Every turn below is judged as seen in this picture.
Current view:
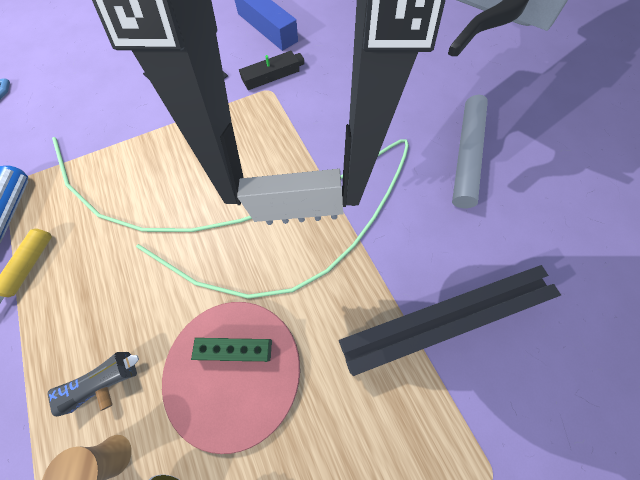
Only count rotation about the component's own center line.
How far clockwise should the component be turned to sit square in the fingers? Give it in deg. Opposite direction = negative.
3

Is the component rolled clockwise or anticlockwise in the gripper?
Anticlockwise
